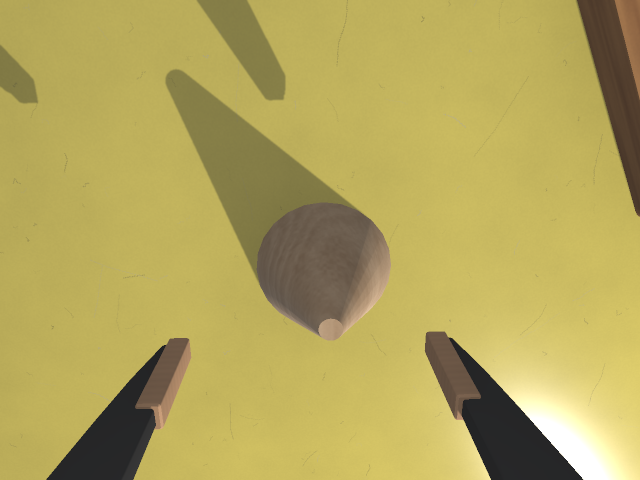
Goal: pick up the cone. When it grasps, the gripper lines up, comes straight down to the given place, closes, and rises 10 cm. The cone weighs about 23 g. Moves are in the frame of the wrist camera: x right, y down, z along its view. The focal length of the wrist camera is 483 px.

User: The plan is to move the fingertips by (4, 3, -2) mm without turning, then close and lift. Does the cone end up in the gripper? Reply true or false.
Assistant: false
